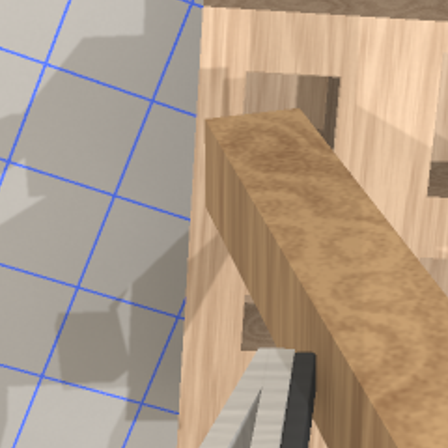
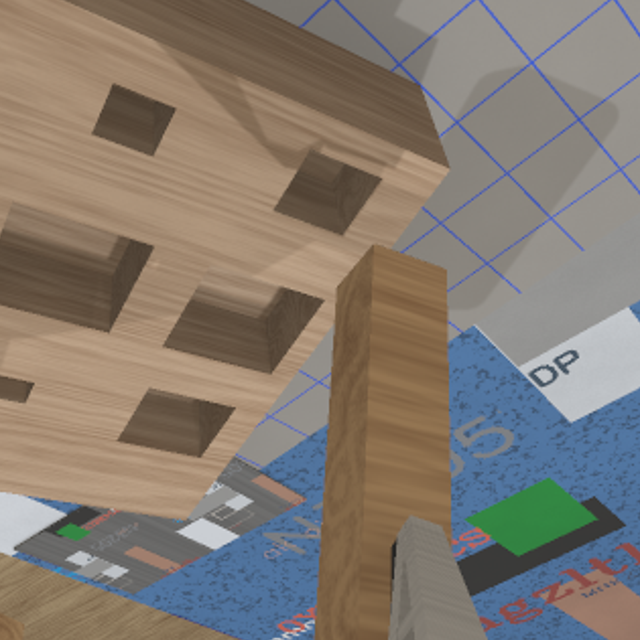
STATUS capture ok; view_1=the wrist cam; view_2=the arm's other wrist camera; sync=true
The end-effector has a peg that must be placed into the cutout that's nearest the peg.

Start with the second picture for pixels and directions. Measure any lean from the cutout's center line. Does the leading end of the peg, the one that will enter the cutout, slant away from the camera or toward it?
toward

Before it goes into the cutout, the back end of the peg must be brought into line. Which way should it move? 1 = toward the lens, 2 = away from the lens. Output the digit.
1

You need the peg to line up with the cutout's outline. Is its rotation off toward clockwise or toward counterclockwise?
It's off toward counterclockwise.

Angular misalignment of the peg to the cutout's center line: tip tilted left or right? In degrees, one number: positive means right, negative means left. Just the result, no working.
+12.1

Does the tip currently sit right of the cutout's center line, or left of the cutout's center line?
right

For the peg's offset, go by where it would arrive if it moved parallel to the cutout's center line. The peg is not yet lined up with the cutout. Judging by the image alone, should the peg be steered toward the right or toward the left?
Toward the left

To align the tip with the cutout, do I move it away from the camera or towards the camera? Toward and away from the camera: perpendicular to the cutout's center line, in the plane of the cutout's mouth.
away

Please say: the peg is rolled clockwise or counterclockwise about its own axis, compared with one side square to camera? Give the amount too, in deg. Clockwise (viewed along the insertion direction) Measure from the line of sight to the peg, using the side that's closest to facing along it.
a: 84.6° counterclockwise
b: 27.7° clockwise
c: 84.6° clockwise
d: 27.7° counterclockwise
b

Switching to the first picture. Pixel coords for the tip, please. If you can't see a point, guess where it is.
(250, 154)

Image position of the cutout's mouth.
(290, 119)

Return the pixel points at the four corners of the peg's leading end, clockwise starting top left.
(209, 121), (291, 111), (290, 185), (210, 197)

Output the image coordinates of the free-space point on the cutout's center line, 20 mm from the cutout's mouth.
(297, 162)

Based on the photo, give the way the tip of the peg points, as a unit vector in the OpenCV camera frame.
[-0.40, -0.33, 0.85]

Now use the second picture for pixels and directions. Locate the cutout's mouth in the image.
(327, 195)

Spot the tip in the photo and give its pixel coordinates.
(390, 274)

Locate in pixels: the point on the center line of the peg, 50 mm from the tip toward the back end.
(384, 557)

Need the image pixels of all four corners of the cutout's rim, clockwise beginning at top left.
(311, 150), (382, 179), (342, 236), (273, 211)

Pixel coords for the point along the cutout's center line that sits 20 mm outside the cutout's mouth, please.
(341, 264)

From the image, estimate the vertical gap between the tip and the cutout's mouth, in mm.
28.5 mm

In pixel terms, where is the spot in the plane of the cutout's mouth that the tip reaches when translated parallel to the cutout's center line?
(365, 174)

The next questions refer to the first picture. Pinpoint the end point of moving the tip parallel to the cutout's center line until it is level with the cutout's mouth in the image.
(247, 94)

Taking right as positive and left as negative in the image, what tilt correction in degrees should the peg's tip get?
13.2°
